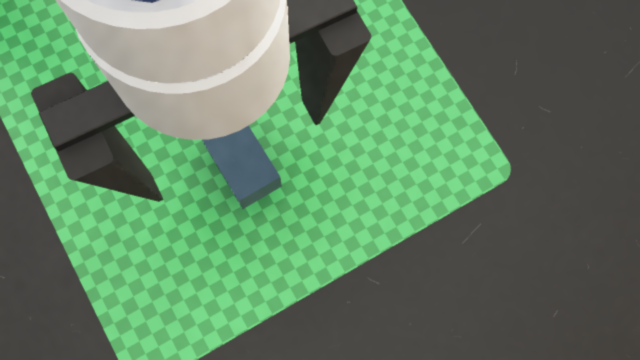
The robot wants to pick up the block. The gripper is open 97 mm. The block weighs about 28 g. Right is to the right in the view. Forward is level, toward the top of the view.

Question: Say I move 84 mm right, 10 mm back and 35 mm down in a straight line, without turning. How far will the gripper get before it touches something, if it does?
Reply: About 49 mm
